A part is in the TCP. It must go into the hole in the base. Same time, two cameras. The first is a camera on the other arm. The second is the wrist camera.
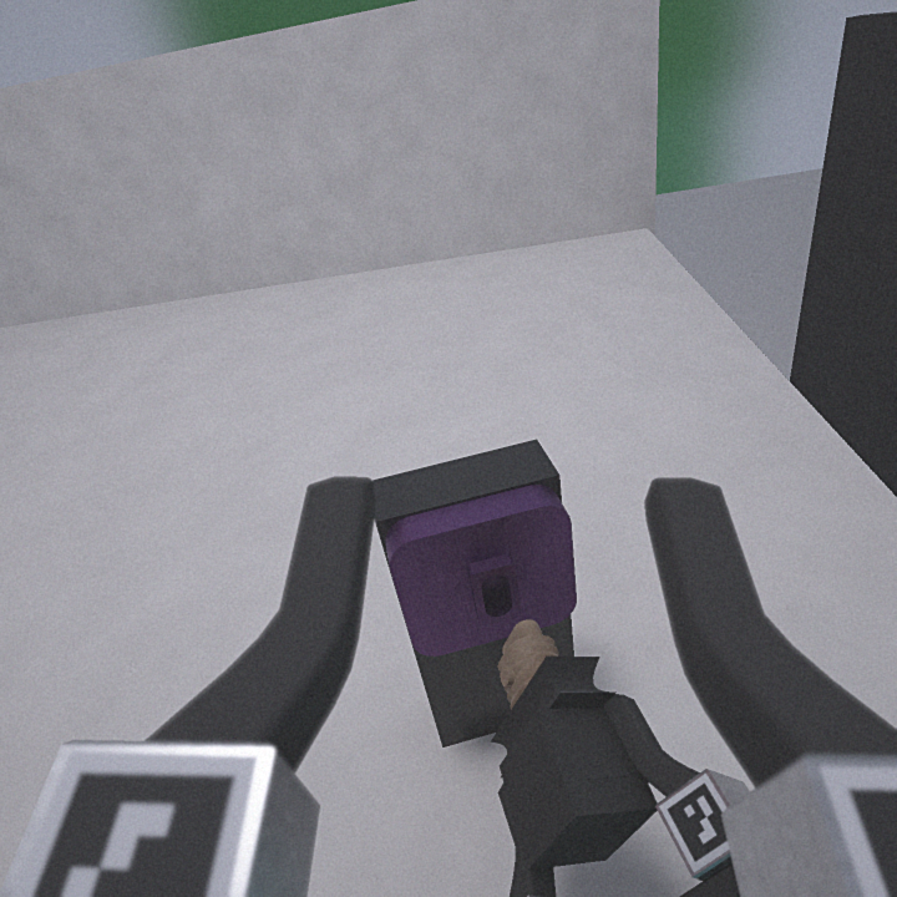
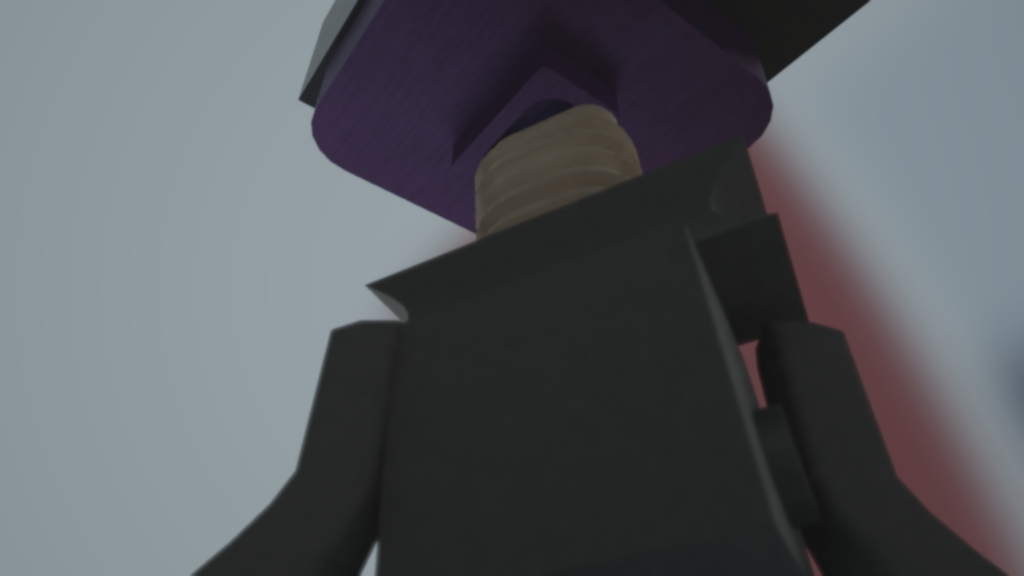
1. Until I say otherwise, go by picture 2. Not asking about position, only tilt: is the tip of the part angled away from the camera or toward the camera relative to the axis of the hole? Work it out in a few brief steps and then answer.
If it were straight, the part would be seen about 42° from end-on
It's seen about 37° from end-on
Its rear end leans 42 - 37 = 5° toward the camera, so its tip points away from the camera
=> Away
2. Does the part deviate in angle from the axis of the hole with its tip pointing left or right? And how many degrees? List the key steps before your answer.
Tip at [552, 143]
50 mm back along its center line: [592, 442]
If it were straight, that would be at [557, 461]
The difference has a component of 33.6 px right
At about 9.57 px/mm, that's 33.6 / 9.57 = 3.5 mm
Its rear end leans asin(3.5 / 50) = 4° that way, so its tip points left
=> Left, 4°
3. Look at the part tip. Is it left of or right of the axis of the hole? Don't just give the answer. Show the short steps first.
Tip at [552, 143], hole at [531, 143]
Gap along the axis ≈ 11.8 mm
Pushed straight in, it lands at [551, 93]
Its miss has a component of 19.9 px right
Scale that way ≈ 6.01 px/mm
Offset = 19.9 / 6.01 = 3.3 mm
=> Right
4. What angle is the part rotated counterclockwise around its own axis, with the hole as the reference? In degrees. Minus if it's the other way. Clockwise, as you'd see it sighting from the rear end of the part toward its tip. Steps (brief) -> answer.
Across its tip, its midline runs from [496, 167] to [611, 118]
Matched to the hole, that would run from [514, 184] to [593, 98]
So it's rolled about 27° clockwise
=> -27
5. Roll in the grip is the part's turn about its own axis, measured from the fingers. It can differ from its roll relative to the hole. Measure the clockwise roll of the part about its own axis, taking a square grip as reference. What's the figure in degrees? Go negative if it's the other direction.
-25
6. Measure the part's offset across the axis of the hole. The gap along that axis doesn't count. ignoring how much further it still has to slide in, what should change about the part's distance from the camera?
make it farther
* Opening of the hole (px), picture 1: [497, 596]
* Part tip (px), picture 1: [519, 636]
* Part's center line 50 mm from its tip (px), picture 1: [569, 777]
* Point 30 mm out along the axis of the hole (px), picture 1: [521, 661]
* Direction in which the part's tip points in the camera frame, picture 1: [-0.21, -0.60, 0.78]
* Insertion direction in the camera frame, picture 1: [-0.19, -0.51, 0.84]
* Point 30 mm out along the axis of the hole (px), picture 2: [530, 282]
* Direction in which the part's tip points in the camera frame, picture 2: [-0.04, -0.75, 0.66]
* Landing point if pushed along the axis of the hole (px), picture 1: [510, 612]
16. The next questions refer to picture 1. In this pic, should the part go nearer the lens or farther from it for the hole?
Nearer
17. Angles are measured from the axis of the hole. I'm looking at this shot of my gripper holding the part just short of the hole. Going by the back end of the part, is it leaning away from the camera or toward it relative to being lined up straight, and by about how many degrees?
Away from the camera, 6°
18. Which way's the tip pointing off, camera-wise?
Toward the camera.
